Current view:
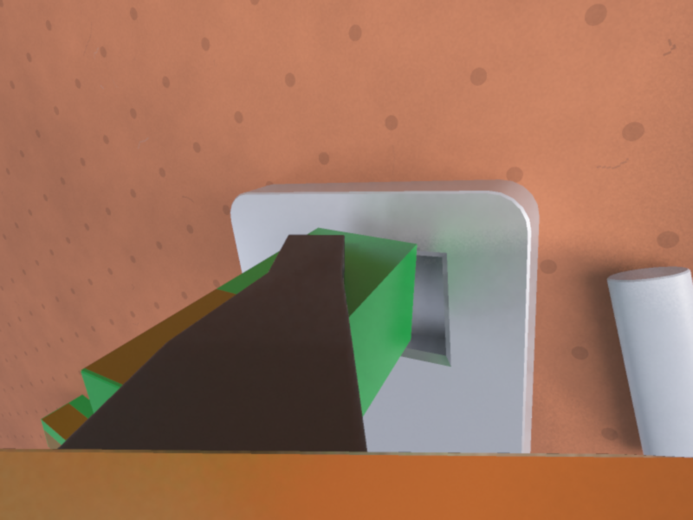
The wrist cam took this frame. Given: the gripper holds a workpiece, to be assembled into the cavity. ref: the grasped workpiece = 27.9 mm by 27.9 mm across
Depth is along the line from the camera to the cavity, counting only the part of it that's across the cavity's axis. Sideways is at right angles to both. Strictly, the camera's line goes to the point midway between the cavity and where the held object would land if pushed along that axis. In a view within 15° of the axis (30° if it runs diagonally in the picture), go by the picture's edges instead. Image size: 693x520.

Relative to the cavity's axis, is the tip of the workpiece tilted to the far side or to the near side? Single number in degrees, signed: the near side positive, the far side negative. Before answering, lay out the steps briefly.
If it were straight, the workpiece would be seen about 37° from end-on
It's seen about 35° from end-on
Its rear end leans 37 - 35 = 2° to the near side, so its tip points to the far side
Final answer: -2
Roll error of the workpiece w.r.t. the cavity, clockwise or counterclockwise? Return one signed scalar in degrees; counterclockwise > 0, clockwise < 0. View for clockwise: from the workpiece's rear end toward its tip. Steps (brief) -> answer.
Across its tip, its midline runs from [320, 273] to [414, 293]
Matched to the cavity, that would run from [320, 279] to [413, 287]
So it's rolled about 8° clockwise
Final answer: -8
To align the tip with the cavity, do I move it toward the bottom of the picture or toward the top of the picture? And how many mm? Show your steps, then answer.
Tip at [364, 283], cavity at [391, 304]
Gap along the axis ≈ 8.0 mm
Pushed straight in, it lands at [377, 272]
Its miss has a component of 32.8 px toward the top of the picture
Scale that way ≈ 3.48 px/mm
Offset = 32.8 / 3.48 = 9.4 mm
Final answer: Down, 9.4 mm
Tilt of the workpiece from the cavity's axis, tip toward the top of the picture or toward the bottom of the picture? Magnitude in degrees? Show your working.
Tip at [364, 283]
10 mm back along its center line: [348, 299]
If it were straight, that would be at [346, 298]
The difference has a component of 2.3 px toward the bottom of the picture
At about 3.95 px/mm, that's 2.3 / 3.95 = 0.6 mm
Its rear end leans asin(0.6 / 10) = 3° that way, so its tip points toward the top of the picture
Final answer: Up, 3°
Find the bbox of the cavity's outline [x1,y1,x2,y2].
[340, 251, 444, 359]
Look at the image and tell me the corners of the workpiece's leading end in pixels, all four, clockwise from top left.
[318, 227], [417, 243], [410, 339], [321, 315]
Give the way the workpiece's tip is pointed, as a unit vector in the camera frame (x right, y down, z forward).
[0.44, -0.36, 0.82]
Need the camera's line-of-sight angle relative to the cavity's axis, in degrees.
36°
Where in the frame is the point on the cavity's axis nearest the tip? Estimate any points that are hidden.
[379, 316]
